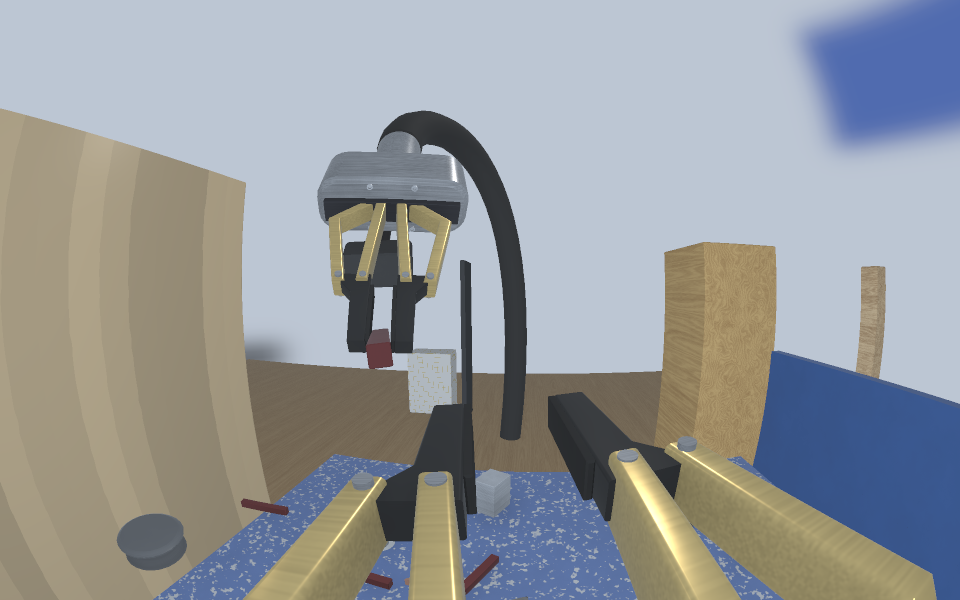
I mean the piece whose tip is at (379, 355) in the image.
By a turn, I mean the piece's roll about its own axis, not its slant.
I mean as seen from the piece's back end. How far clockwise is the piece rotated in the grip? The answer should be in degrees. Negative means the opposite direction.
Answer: 8
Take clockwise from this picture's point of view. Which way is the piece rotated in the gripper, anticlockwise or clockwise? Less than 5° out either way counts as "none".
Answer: anticlockwise
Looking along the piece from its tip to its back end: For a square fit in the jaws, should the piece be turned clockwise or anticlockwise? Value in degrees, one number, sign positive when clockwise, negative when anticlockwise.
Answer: 8
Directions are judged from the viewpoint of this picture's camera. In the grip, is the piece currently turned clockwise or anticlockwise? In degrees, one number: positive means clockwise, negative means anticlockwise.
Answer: -8
